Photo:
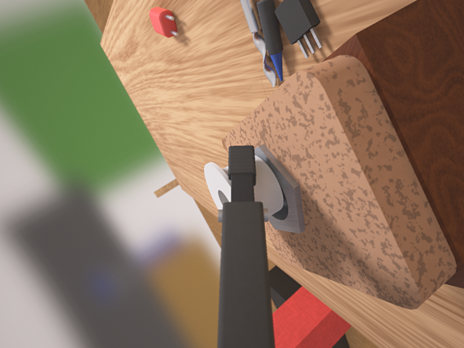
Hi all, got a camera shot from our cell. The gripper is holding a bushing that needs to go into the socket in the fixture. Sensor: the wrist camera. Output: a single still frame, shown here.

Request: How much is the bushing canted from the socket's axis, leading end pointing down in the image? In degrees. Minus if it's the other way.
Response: -0.7
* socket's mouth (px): (267, 191)
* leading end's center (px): (263, 183)
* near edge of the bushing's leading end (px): (275, 176)
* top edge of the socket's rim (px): (252, 164)
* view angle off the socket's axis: 66.1°
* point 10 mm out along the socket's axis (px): (253, 199)
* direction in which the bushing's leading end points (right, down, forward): [0.85, -0.43, 0.31]
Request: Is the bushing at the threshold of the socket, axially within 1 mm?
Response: yes
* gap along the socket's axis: 1 mm
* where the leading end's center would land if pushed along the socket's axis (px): (264, 182)
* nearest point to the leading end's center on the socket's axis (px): (266, 192)
